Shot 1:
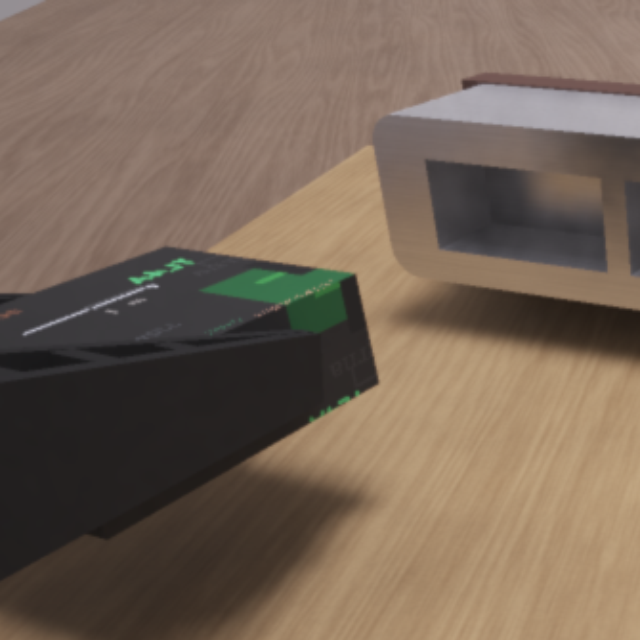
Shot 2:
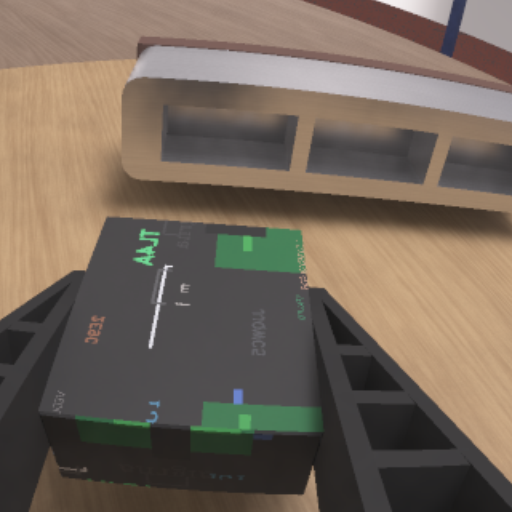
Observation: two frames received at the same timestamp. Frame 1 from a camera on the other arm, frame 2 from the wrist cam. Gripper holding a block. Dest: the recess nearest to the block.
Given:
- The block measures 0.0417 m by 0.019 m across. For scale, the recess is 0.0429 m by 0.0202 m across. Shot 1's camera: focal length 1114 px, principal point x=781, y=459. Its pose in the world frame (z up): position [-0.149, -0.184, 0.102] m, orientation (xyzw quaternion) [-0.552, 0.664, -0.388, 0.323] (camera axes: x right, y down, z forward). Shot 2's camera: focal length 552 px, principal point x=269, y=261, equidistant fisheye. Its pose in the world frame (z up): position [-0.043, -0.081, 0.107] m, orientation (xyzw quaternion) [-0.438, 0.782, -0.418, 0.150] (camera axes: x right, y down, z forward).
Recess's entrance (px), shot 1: x=515, y=215
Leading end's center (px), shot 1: x=272, y=313
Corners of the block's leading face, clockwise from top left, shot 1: x=167, y=245, x=357, y=272, x=381, y=382, x=198, y=348
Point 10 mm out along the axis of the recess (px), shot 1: x=489, y=229
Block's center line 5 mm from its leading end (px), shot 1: x=249, y=323
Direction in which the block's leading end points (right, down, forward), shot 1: [0.40, -0.45, 0.80]
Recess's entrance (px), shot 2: x=228, y=138
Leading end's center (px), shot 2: x=202, y=257
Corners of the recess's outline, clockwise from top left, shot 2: x=163, y=104, x=299, y=115, x=289, y=171, x=160, y=161
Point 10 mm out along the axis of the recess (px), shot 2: x=228, y=152
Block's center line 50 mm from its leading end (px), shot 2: x=180, y=451
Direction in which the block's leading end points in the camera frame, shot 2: [-0.02, -0.61, 0.79]
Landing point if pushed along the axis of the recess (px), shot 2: x=209, y=133
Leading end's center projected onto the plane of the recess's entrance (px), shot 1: x=489, y=207
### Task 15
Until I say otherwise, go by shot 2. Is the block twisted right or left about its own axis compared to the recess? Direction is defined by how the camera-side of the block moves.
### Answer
Left
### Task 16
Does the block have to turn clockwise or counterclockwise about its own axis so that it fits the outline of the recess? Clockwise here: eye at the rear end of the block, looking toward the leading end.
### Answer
Clockwise
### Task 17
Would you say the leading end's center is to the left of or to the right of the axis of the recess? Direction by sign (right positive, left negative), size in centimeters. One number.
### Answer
-0.6
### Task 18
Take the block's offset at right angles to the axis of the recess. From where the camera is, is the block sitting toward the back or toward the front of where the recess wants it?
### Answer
front
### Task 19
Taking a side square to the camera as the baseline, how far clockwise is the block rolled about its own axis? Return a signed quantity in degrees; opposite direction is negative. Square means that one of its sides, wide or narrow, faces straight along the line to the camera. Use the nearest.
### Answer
-3.9
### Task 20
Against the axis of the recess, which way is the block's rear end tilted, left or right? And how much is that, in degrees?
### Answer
Left, 2.7°
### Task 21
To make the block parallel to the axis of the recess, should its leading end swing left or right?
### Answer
Left
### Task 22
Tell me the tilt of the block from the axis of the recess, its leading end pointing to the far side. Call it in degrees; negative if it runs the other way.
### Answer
0.3
